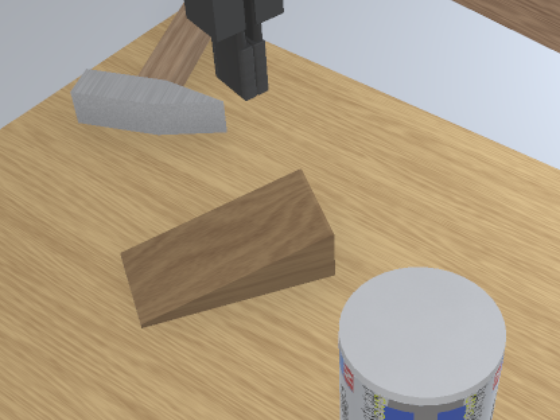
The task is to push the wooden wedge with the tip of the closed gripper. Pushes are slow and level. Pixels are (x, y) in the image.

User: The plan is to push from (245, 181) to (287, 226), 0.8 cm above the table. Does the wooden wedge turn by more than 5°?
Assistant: Yes.
